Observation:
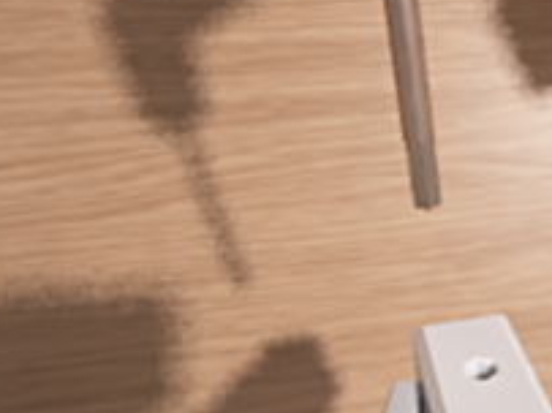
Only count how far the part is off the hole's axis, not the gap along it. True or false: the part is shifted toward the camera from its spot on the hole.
False
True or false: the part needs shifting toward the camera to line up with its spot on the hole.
True
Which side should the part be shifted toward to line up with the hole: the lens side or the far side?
the lens side
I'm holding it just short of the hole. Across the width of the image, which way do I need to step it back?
To the right.
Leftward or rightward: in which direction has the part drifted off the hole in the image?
Leftward
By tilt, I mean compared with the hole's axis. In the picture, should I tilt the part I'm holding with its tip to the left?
Yes
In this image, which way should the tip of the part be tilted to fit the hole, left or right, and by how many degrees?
Left, 3.2 degrees
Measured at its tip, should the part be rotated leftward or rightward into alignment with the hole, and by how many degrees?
Leftward, 3.2°
